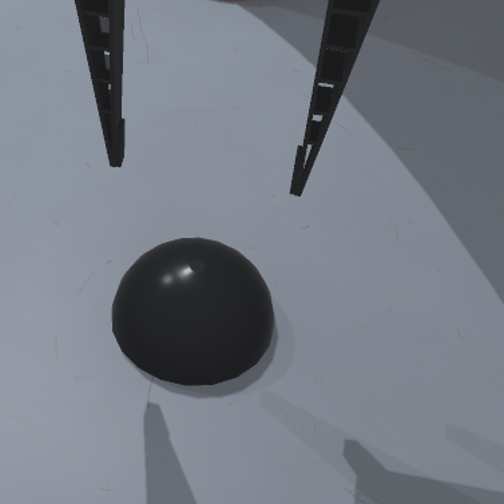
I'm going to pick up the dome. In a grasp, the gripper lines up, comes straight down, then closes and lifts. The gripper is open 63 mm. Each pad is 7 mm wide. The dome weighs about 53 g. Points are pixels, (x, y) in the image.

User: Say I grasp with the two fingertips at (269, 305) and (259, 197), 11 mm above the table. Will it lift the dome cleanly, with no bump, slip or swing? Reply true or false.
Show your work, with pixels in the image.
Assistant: Way in: a finger hits the dome at (264, 296).
Answer: false
